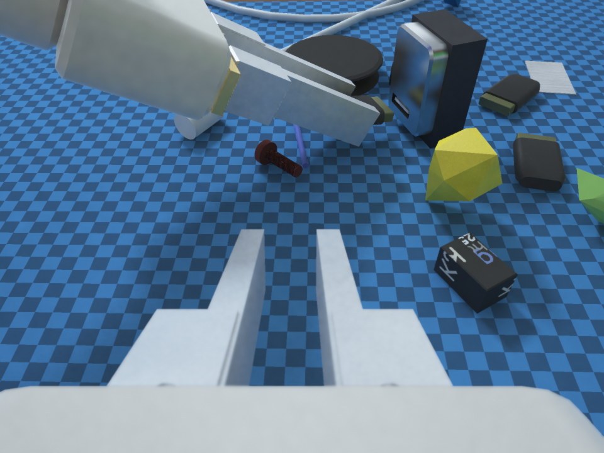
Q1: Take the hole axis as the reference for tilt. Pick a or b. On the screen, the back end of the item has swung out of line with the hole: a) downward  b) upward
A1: b
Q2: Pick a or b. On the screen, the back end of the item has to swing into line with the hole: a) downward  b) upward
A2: a
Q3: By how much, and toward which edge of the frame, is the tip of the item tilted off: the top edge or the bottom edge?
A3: 7.2° toward the bottom edge
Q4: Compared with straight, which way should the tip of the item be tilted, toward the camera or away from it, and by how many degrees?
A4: Toward the camera, 6.7°
